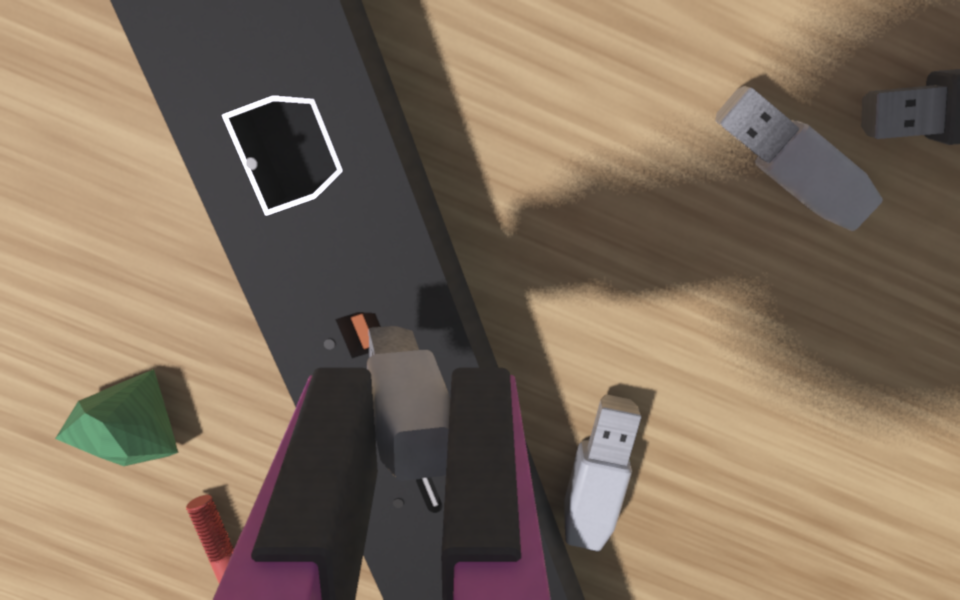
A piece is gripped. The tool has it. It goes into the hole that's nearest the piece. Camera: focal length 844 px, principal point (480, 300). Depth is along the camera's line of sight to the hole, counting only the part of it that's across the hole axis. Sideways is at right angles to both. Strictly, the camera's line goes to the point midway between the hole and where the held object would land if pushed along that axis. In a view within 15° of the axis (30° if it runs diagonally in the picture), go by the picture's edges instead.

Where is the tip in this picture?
(390, 347)
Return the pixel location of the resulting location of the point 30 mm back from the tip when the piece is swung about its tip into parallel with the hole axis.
(357, 428)
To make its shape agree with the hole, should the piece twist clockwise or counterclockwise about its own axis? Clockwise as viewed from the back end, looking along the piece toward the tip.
counterclockwise
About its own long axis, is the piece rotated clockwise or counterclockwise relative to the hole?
clockwise
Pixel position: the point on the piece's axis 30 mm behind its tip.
(419, 442)
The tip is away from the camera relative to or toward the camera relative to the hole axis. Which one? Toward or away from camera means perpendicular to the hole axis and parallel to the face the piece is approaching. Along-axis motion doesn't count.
toward
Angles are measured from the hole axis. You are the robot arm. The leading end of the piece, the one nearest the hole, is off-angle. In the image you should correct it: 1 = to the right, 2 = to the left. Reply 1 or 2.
1
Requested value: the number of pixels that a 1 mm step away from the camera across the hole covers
5.0
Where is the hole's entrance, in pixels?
(362, 333)
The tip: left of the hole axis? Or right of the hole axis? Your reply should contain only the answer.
right
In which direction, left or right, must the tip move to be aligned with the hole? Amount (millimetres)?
left, 5.6 mm
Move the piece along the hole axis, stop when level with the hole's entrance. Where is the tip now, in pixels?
(401, 322)
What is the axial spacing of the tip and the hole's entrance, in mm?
12.4 mm
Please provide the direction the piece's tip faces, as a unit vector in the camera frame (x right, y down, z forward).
[-0.22, -0.39, 0.89]
